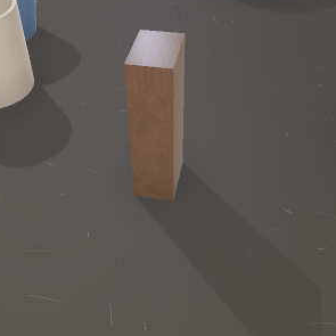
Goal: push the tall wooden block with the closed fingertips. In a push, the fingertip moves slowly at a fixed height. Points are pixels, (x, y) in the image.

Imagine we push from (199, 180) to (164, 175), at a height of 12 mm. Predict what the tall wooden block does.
It slides, and turns clockwise by about 20° (seen from above).
